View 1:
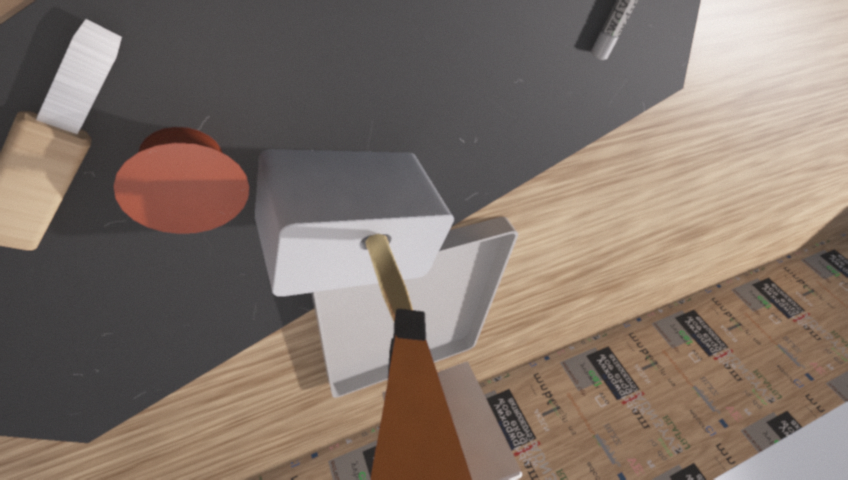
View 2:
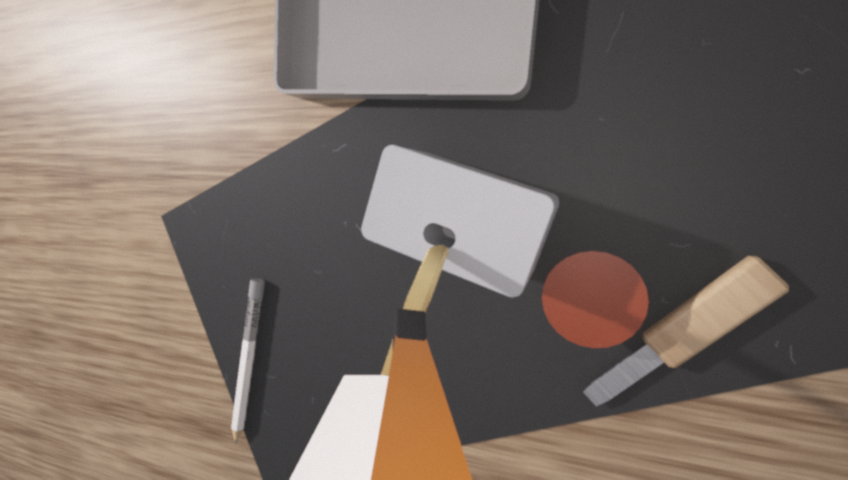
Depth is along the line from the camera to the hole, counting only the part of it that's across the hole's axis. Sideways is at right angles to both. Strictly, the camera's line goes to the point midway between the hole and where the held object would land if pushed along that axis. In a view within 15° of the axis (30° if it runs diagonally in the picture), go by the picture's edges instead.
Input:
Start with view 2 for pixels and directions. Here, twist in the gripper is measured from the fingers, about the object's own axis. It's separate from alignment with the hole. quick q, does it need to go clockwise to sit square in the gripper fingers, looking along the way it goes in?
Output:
yes
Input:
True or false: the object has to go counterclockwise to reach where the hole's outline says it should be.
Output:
False.
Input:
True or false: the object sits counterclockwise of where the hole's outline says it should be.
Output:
True.
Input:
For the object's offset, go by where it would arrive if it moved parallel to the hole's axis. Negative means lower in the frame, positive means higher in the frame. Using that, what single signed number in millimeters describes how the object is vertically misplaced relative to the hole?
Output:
-5.5 mm
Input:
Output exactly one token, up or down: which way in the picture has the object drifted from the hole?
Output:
down
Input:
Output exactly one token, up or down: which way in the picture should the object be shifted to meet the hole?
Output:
up
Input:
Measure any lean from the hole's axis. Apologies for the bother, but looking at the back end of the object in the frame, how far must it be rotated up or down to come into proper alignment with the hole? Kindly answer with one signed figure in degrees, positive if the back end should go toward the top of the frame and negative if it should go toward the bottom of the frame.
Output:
+20°
